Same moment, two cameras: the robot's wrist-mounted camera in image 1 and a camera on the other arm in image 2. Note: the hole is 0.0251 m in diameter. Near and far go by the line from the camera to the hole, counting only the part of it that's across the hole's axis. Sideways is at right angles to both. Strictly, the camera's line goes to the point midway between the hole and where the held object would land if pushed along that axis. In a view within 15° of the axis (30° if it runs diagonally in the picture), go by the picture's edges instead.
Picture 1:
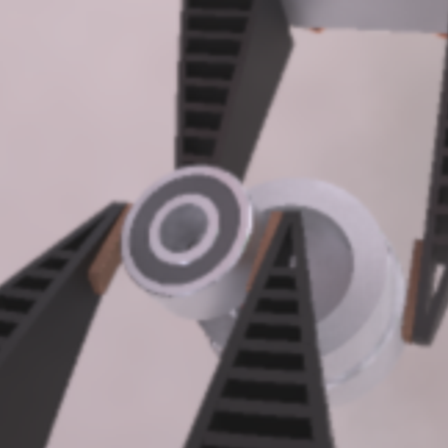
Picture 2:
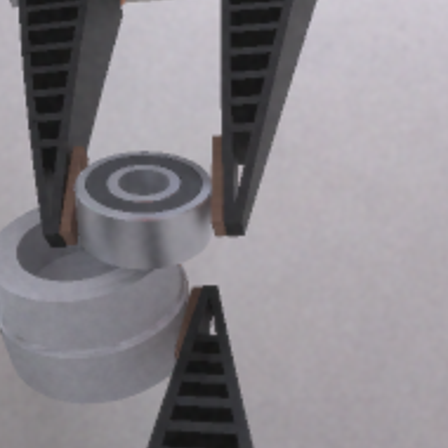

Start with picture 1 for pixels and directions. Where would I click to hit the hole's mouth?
(283, 267)
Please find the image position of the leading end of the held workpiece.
(207, 255)
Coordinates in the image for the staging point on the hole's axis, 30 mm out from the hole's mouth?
(233, 178)
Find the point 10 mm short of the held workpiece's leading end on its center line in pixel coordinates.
(183, 228)
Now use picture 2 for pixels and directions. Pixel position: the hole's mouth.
(79, 242)
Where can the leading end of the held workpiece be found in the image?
(145, 229)
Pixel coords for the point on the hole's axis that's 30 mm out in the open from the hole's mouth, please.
(52, 94)
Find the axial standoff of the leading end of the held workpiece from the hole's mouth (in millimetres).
2.9 mm
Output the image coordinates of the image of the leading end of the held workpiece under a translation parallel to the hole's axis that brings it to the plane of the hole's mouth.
(147, 242)
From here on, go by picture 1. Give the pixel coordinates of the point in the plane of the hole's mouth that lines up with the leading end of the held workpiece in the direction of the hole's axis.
(213, 262)
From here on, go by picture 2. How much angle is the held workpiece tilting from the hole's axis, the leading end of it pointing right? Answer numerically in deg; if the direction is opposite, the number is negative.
-6
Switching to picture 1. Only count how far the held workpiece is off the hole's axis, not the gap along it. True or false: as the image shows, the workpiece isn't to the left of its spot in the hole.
False
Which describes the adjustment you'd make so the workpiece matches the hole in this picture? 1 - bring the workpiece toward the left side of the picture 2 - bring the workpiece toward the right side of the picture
2
